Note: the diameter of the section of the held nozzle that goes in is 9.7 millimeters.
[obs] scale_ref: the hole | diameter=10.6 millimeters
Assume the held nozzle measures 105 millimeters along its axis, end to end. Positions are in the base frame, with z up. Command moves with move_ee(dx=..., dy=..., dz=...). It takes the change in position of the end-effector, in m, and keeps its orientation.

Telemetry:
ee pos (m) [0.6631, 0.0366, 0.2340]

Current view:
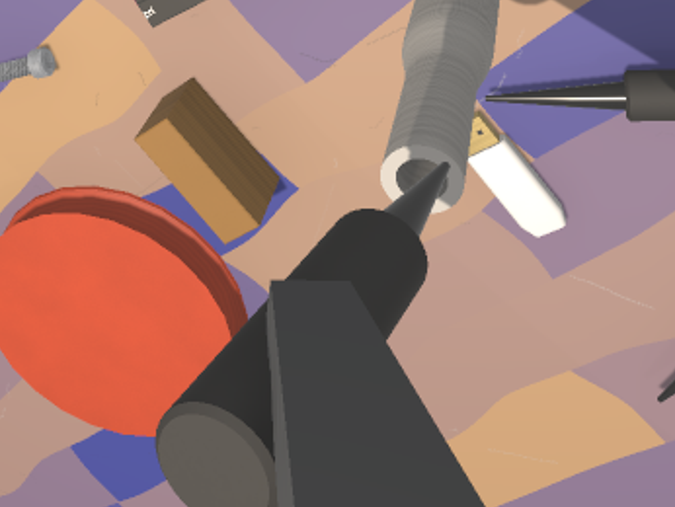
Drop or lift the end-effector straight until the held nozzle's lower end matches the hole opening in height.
move_ee(dx=0.0000, dy=0.0000, dz=-0.0074)

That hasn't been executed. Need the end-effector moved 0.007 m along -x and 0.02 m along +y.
move_ee(dx=-0.0070, dy=0.0200, dz=0.0000)
